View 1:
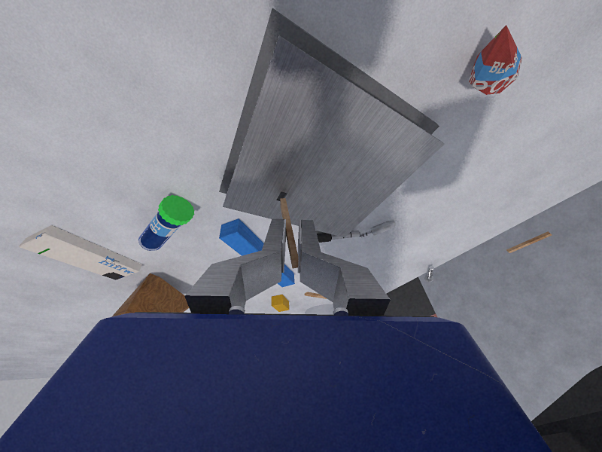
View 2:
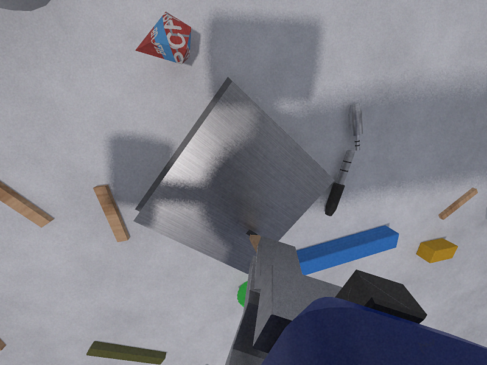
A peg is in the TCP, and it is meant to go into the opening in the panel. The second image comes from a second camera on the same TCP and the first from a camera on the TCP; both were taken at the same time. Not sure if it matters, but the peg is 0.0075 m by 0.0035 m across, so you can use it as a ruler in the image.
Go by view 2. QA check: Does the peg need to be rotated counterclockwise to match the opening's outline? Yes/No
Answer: No

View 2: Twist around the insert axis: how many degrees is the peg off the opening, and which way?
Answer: 24°, counterclockwise

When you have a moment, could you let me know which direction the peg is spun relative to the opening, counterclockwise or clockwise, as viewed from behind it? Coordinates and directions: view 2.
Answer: Counterclockwise
